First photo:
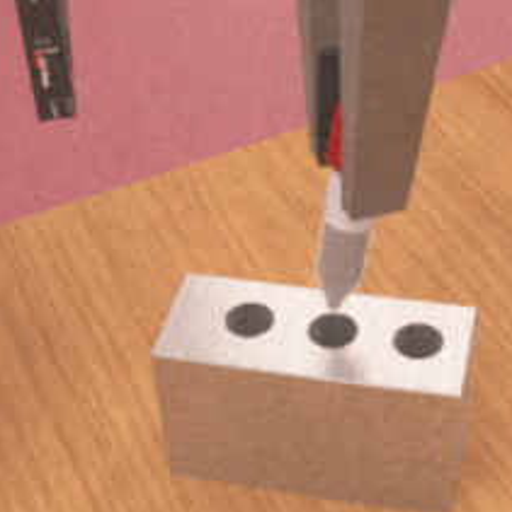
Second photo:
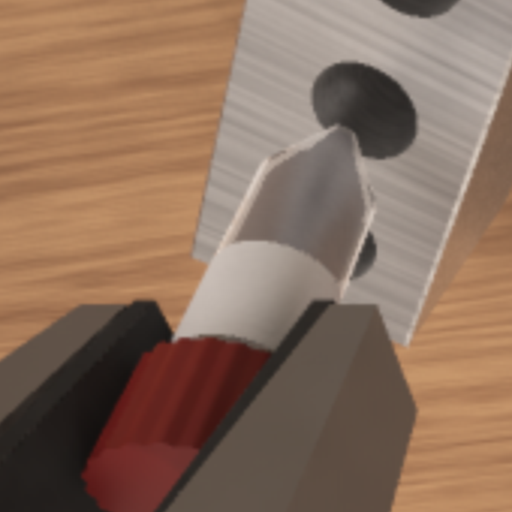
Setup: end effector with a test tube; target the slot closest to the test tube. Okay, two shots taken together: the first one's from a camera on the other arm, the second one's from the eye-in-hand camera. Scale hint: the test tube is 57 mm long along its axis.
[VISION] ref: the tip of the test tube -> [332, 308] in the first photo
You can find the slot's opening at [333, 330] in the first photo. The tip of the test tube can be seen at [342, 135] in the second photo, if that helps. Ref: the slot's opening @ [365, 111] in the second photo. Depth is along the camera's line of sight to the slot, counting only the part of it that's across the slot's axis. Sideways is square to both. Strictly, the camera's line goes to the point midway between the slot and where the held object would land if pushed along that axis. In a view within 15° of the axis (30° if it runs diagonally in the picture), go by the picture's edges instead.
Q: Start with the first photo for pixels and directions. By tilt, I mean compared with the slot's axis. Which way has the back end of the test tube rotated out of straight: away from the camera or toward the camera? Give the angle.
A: Away from the camera, 8°

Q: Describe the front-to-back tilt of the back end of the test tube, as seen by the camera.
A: Leaning away from the camera
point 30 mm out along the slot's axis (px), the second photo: [256, 214]
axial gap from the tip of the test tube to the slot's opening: 7.8 mm
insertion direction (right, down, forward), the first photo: [0.10, 0.82, 0.57]
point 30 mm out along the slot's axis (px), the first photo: [330, 246]
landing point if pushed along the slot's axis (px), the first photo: [333, 329]
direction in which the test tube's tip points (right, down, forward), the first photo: [-0.09, 0.89, 0.45]
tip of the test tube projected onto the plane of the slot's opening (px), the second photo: [367, 112]

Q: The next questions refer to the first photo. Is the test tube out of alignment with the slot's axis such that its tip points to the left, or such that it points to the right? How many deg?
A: left, 10°

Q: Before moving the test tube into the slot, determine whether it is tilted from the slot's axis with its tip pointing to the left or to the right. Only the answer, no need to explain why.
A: left
